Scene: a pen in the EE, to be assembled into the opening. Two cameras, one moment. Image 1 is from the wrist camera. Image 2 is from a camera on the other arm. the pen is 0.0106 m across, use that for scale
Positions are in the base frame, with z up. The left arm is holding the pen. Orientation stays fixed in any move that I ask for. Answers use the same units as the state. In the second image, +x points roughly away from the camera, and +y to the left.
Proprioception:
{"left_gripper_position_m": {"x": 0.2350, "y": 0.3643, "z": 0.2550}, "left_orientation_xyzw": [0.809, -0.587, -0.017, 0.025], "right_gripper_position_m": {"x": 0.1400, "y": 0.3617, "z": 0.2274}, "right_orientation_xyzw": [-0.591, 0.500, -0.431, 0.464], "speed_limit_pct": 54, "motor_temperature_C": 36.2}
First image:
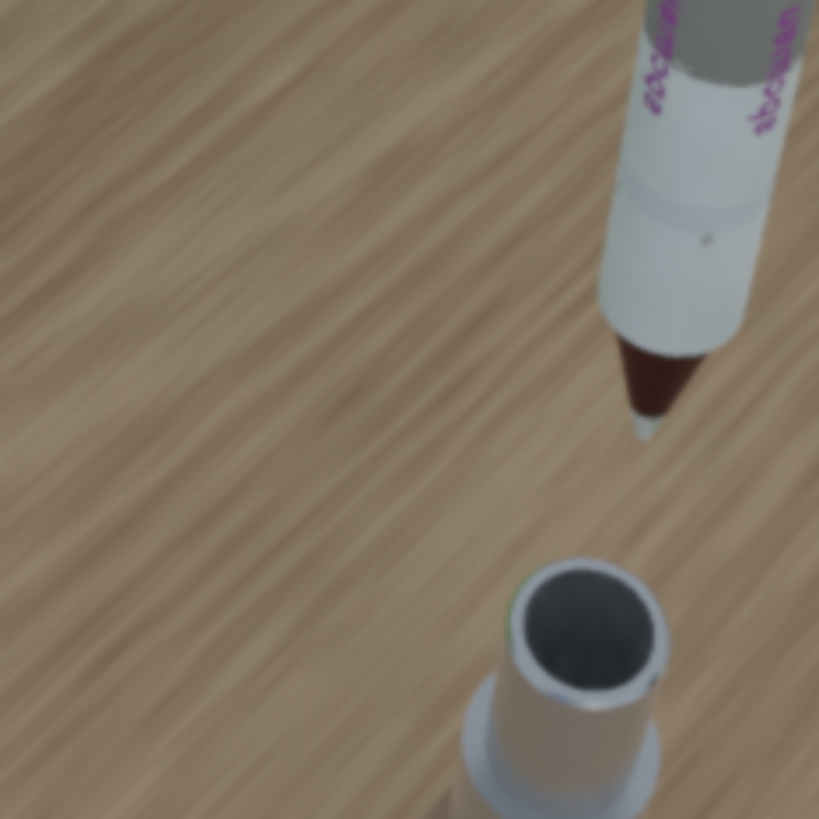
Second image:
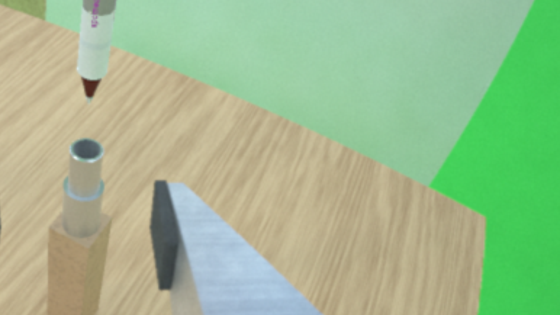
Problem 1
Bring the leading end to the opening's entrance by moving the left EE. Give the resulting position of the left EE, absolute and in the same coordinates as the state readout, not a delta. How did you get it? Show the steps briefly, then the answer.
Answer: Now at {"x": 0.2350, "y": 0.3643, "z": 0.2550}
Move by {"x": 0.0028, "y": -0.0006, "z": -0.0266}
x: 0.2350 + 0.0028 = 0.2378
y: 0.3643 - 0.0006 = 0.3637
z: 0.2550 - 0.0266 = 0.2284
=> {"x": 0.2378, "y": 0.3637, "z": 0.2284}

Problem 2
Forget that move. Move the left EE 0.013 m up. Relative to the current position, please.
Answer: {"x": 0.0000, "y": 0.0000, "z": 0.0130}
